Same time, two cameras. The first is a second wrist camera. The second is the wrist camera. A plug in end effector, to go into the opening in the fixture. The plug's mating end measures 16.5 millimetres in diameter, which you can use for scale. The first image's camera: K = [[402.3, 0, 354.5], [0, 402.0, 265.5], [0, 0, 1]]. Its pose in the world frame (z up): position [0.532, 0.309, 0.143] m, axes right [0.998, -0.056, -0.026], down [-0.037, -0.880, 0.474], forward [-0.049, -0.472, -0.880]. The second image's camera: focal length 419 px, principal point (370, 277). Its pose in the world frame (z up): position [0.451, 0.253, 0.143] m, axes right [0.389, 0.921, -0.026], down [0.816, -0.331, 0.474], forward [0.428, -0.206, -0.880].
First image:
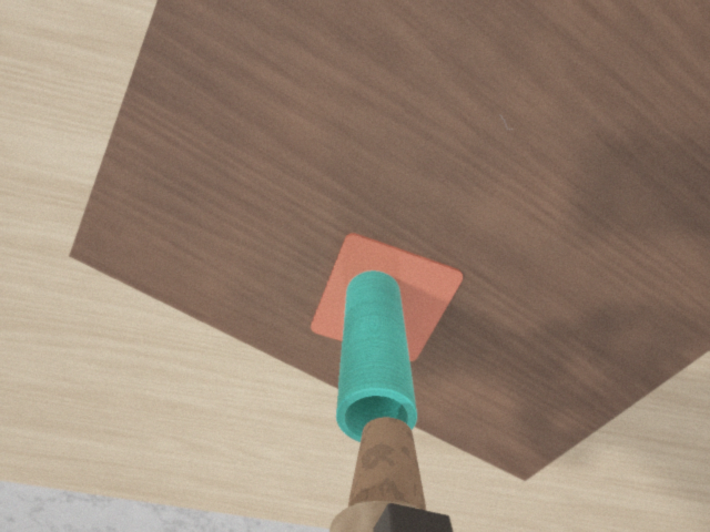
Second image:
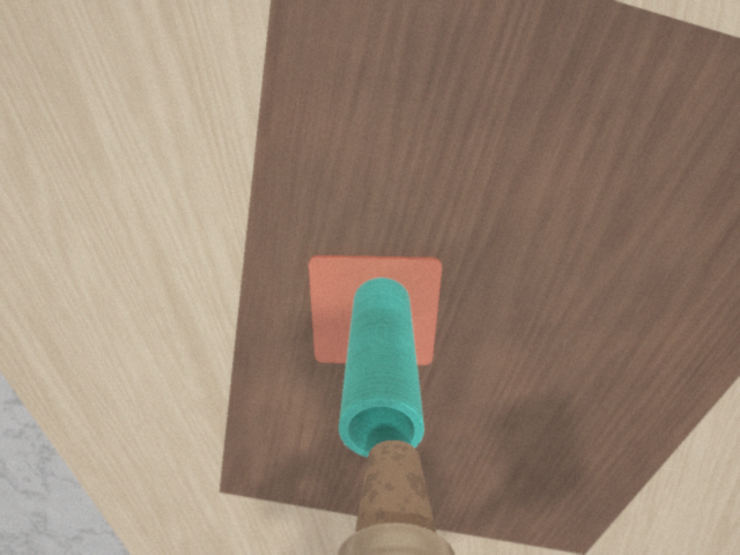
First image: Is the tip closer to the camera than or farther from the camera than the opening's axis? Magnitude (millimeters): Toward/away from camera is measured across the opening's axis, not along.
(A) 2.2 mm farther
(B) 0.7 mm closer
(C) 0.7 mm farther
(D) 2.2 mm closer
D
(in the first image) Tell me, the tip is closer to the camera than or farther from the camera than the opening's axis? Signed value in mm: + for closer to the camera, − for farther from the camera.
2.2
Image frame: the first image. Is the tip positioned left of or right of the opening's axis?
Right
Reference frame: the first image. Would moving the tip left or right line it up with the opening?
Left
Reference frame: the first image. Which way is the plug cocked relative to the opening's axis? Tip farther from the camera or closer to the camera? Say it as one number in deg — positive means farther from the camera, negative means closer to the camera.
1
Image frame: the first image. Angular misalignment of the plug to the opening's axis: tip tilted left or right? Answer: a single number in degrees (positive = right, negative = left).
3
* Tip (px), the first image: (387, 435)
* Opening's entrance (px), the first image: (376, 418)
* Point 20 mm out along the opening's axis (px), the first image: (378, 489)
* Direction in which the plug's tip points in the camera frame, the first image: [0.08, -0.46, 0.88]
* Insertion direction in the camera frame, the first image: [0.03, -0.47, 0.88]
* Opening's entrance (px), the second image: (381, 431)
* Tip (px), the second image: (393, 459)
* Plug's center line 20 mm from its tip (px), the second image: (395, 539)
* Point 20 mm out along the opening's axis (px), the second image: (381, 504)
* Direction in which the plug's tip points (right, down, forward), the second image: [0.03, -0.43, 0.90]
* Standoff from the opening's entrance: 7.2 mm
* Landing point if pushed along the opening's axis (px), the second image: (393, 436)
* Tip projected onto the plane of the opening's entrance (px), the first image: (386, 412)
